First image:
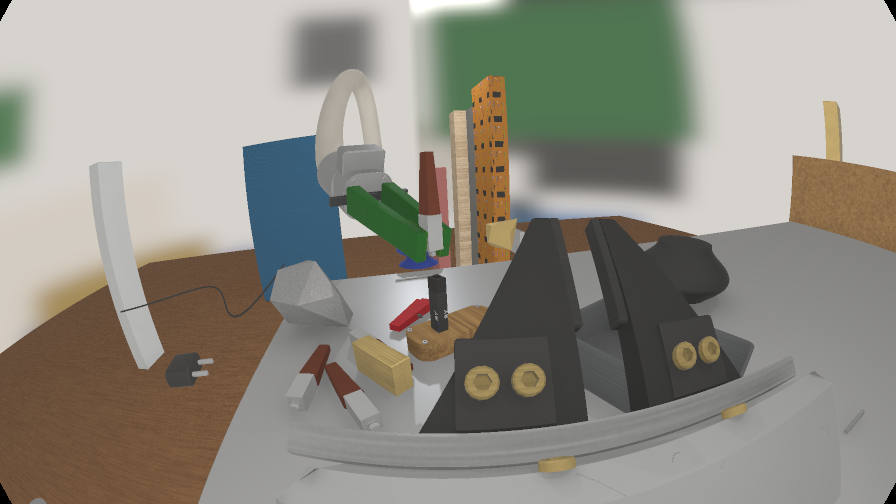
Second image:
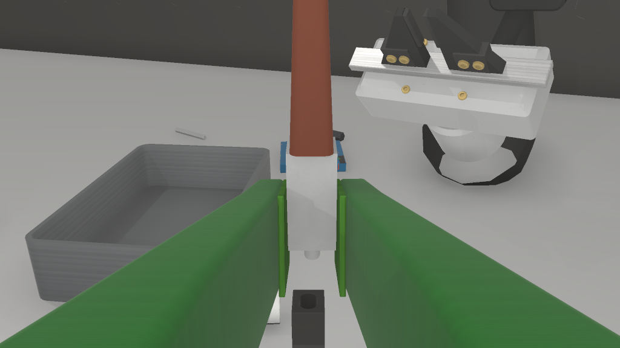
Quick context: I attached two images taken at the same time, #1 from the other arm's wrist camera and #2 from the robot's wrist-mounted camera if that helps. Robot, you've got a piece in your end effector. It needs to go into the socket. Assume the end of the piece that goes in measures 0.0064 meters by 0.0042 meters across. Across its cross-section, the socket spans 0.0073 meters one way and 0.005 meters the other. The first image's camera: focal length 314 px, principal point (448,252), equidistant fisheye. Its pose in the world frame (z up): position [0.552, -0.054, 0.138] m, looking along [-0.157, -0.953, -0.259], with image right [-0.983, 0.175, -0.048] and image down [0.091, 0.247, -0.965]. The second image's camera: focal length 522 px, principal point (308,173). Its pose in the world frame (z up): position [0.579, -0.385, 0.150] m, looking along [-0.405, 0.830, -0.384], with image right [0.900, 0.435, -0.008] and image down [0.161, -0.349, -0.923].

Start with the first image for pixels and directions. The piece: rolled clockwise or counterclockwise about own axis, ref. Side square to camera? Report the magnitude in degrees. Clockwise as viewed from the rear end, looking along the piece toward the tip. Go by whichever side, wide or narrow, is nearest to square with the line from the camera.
Hard to tell from this view: somewhere between 13° counterclockwise and 67° counterclockwise. A closer look or another angle would help.

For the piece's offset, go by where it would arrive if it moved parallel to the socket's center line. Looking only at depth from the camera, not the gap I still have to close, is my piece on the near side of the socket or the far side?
It's on the far side.

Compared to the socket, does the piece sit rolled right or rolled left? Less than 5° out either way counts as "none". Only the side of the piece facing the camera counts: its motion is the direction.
none
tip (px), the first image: (432,255)
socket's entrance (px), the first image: (436,276)
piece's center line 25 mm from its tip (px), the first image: (430,222)
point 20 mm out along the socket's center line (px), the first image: (434,251)
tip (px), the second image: (312,254)
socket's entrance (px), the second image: (308,300)
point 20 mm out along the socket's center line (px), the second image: (307,239)
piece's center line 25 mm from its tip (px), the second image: (311,167)
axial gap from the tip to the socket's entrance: 16.6 mm
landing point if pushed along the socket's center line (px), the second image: (312,305)
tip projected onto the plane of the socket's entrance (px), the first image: (433,276)
